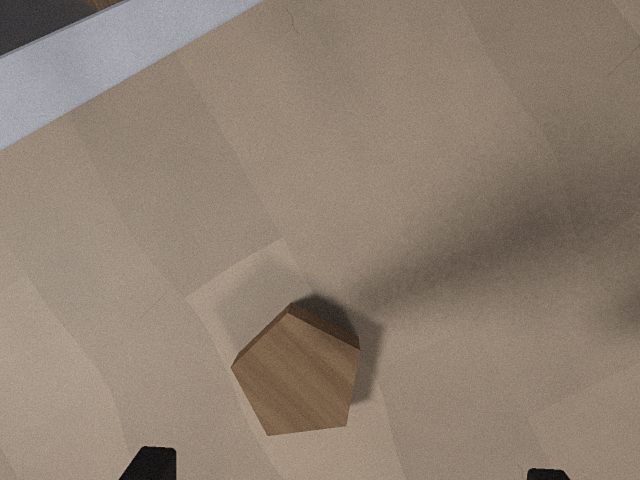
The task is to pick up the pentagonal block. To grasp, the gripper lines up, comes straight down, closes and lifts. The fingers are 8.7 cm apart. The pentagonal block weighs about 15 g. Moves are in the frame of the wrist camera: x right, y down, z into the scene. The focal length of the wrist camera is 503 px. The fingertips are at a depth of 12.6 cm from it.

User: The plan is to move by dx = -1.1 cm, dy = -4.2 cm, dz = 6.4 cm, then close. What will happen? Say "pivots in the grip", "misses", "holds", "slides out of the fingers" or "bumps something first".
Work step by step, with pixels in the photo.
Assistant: Open fingertips: [196, 281] and [426, 292]
Their height above the table: 1.1 cm
Way in: clear.
Between the pads: nothing. They close 0.5 cm to the side of it.
Answer: misses

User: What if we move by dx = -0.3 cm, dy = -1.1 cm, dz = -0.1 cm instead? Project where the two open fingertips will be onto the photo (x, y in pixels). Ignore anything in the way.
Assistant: [163, 425] and [514, 444]

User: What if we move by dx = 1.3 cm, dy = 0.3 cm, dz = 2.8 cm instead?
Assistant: [245, 437] and [530, 453]
